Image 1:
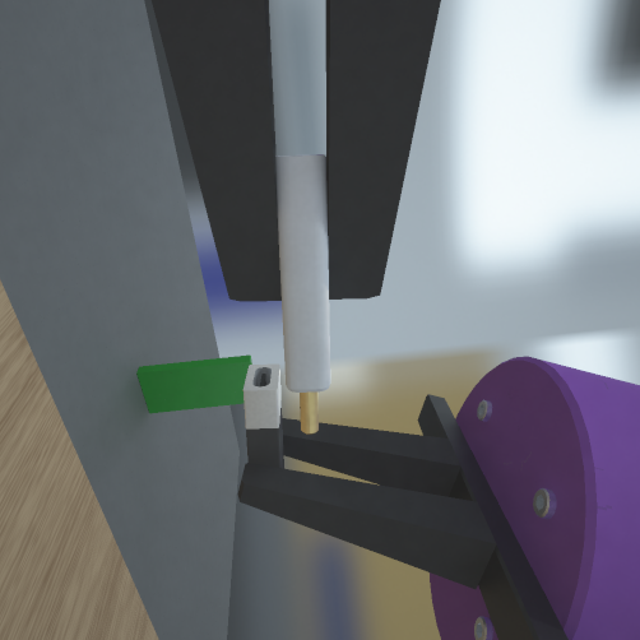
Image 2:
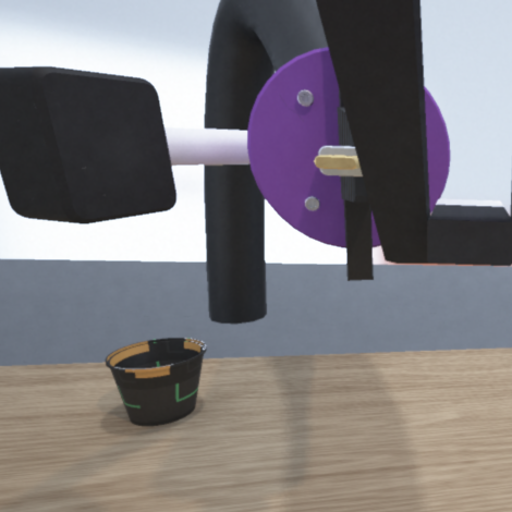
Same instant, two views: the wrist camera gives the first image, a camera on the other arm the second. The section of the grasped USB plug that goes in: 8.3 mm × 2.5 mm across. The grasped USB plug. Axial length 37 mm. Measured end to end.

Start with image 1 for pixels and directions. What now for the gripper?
Shift the grasped USB plug 8 mm to the left and 27 mm away from the viewer. Then guide it straight in.
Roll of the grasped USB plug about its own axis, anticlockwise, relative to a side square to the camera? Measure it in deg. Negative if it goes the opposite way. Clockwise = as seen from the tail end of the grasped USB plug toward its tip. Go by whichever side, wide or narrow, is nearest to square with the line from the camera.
0
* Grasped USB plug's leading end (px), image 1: (309, 420)
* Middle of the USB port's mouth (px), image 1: (262, 376)
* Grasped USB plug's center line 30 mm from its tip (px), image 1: (302, 209)
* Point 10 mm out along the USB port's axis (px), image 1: (259, 328)
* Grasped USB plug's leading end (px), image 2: (335, 162)
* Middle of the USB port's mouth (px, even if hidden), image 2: (469, 216)
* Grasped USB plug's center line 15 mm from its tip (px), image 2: (354, 160)
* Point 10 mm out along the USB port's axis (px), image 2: (468, 209)
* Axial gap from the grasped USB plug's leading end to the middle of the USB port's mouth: 5 mm
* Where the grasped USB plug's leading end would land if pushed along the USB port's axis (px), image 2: (327, 163)
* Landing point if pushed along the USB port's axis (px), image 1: (310, 449)
